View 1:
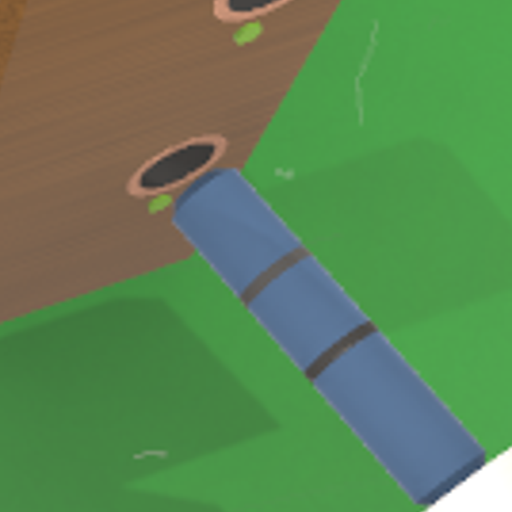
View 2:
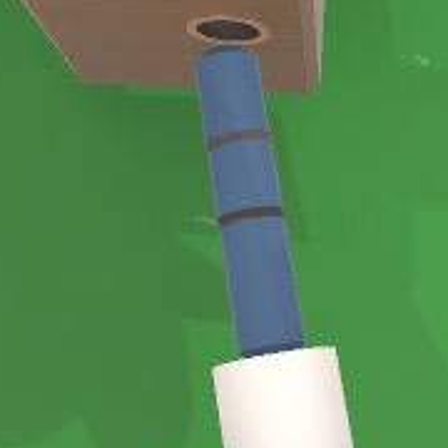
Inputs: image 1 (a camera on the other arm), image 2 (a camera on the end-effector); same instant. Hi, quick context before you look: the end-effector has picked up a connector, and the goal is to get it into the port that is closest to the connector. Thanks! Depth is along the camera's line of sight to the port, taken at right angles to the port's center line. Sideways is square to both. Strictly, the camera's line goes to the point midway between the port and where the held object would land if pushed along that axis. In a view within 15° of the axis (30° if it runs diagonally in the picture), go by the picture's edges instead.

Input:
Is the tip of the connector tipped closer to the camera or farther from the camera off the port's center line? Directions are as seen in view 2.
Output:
Farther
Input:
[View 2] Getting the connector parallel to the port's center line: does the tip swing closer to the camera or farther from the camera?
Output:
Closer
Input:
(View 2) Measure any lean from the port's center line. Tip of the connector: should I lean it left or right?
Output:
Right.
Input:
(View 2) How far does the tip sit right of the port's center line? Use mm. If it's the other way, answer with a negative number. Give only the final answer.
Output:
-0.2
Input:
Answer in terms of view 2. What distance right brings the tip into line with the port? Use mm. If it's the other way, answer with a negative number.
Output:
0.2
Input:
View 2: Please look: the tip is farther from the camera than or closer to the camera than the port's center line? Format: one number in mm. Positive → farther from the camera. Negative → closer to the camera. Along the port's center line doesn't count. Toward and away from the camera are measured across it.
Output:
-1.5
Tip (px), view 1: [197, 187]
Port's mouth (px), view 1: [176, 165]
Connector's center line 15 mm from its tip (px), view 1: [324, 332]
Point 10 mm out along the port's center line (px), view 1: [233, 272]
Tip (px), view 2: [223, 53]
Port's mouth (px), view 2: [228, 30]
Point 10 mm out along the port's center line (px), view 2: [219, 125]
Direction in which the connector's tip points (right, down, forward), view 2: [-0.16, -0.93, 0.33]
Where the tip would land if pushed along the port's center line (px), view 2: [226, 25]
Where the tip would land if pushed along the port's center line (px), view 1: [180, 157]
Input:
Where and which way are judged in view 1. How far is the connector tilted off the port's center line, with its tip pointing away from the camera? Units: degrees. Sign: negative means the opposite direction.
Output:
-6
